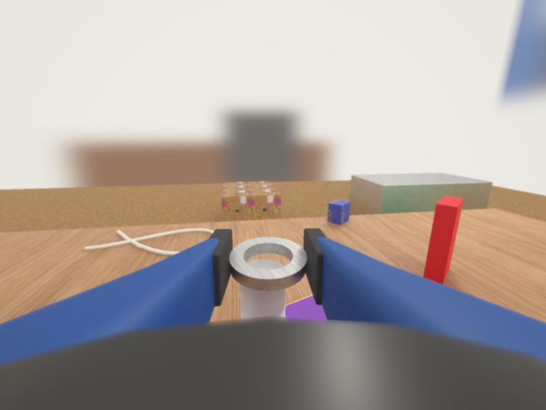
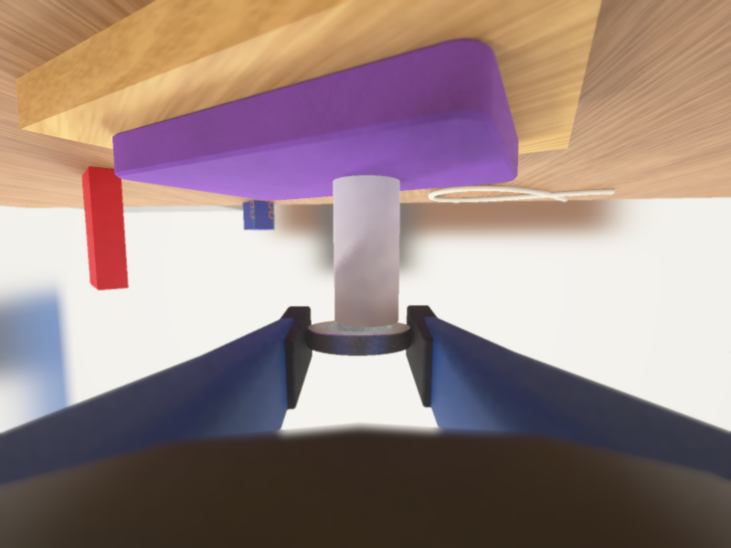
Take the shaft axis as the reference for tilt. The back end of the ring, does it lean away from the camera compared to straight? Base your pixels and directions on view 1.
No
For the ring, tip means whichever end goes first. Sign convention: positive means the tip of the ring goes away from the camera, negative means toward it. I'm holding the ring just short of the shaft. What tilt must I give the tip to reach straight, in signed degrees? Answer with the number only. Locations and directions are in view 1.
-5.3
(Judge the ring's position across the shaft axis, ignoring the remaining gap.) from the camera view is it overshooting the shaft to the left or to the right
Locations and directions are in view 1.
to the right
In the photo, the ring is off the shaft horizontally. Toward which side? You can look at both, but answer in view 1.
The right side
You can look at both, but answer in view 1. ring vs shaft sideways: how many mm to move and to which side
3 mm, left
